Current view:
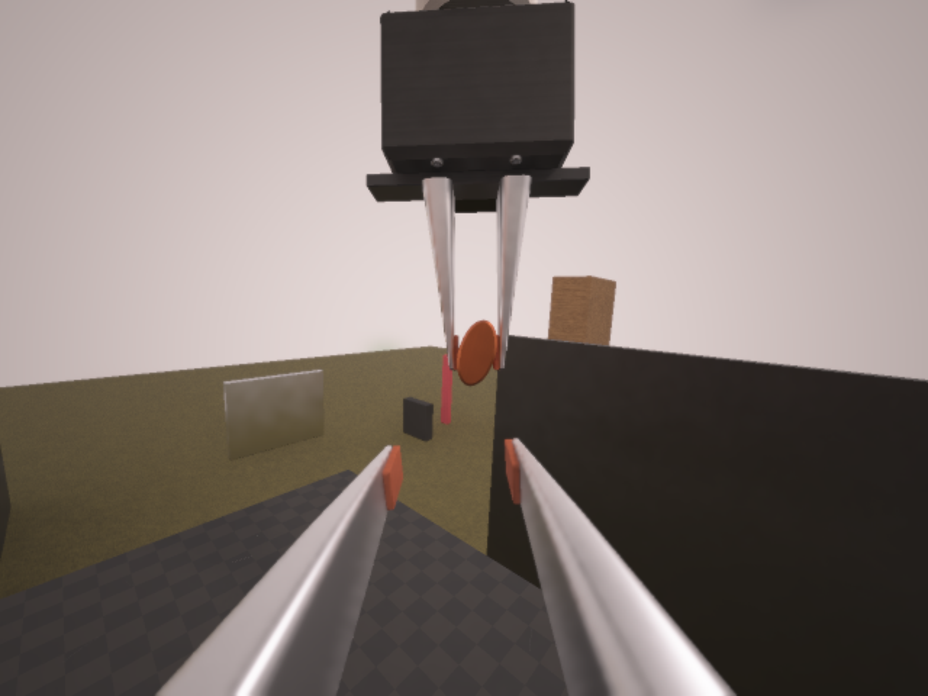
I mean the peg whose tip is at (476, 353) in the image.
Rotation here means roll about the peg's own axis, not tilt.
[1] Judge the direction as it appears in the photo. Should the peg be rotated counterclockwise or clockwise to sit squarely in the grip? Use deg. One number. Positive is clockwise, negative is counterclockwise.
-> -16
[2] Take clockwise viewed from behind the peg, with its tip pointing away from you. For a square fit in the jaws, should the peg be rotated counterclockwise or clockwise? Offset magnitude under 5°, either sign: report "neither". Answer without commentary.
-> clockwise
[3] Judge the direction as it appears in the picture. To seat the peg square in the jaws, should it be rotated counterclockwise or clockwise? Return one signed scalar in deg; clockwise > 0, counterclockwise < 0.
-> -16
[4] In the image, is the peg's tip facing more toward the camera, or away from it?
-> toward
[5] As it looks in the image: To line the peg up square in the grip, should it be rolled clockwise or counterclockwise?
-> counterclockwise
